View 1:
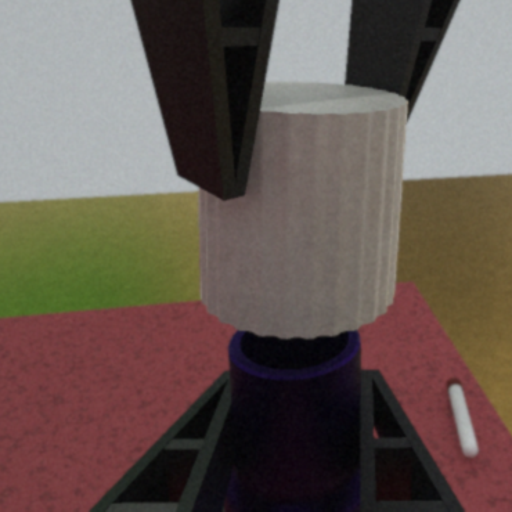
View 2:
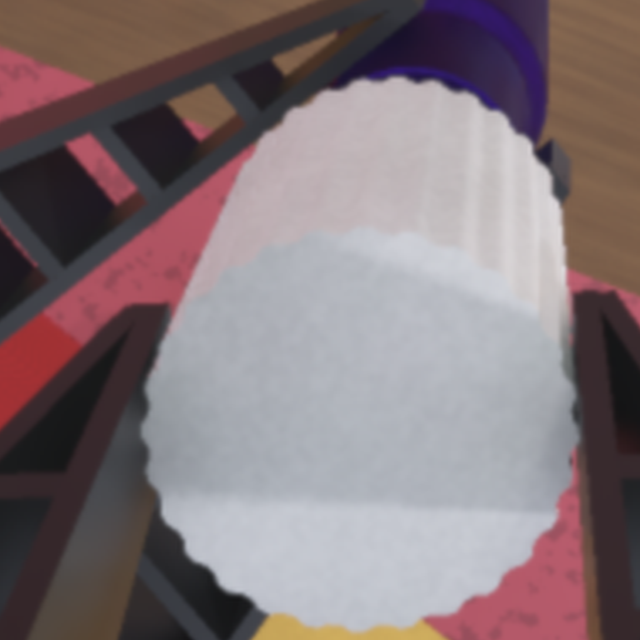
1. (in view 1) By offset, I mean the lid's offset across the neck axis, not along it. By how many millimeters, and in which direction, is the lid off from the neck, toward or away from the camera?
1.6 mm toward the camera

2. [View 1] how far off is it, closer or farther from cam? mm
closer, 1.6 mm

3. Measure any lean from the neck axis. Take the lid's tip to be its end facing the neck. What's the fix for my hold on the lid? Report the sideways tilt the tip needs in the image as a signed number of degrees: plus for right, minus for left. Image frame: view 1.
3°

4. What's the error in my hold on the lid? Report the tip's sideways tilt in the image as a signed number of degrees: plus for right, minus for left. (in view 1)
-3°

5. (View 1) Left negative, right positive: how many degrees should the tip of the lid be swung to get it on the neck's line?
3°

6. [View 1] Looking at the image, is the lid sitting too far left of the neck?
No
